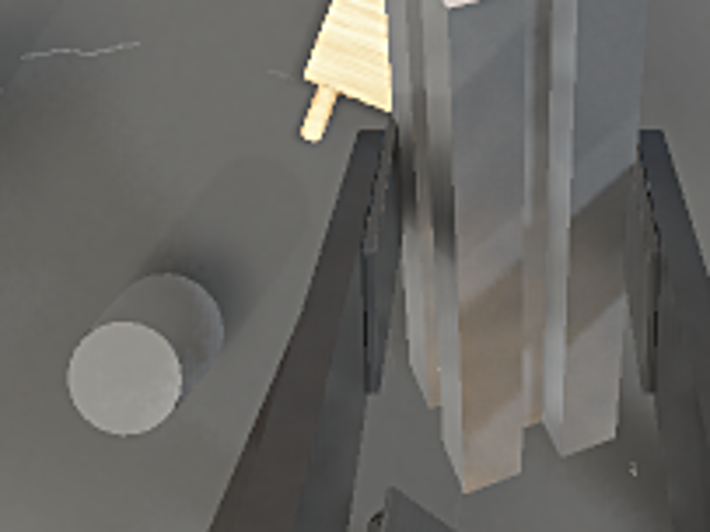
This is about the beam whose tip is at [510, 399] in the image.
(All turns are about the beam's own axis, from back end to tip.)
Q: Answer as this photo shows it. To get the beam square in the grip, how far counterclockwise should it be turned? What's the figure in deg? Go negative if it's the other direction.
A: -22
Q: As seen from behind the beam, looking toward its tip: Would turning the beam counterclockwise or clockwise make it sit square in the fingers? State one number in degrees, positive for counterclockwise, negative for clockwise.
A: -22
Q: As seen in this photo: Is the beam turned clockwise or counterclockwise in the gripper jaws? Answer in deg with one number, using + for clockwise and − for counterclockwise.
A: -22
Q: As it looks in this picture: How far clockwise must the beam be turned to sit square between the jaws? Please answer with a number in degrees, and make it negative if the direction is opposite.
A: 22
